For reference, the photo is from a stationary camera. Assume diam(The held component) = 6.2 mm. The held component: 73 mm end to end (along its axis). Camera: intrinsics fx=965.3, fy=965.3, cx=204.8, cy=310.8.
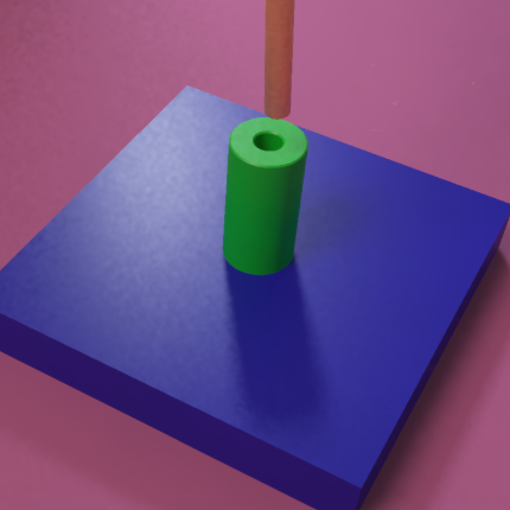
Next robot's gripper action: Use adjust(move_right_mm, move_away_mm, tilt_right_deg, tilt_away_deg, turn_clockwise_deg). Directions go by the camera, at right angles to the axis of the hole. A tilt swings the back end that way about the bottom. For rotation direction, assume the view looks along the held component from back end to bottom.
adjust(-1.4, 7.5, 4, 1, 0)
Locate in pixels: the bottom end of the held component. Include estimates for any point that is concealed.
(277, 112)
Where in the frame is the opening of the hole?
(268, 140)
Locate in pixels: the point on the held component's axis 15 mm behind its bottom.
(278, 58)
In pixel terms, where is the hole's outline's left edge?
(254, 139)
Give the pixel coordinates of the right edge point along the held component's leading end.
(287, 113)
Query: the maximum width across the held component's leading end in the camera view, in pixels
21
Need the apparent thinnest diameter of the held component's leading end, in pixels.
13
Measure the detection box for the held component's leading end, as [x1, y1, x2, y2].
[266, 106, 287, 119]
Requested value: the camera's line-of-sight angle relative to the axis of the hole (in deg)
52
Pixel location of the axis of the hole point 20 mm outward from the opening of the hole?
(275, 73)
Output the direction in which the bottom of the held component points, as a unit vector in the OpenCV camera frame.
[0.04, 0.65, 0.76]
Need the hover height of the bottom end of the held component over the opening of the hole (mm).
14.3
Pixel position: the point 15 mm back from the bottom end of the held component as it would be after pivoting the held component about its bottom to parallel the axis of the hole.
(282, 57)
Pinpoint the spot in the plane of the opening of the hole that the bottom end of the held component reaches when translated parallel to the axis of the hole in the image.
(272, 160)
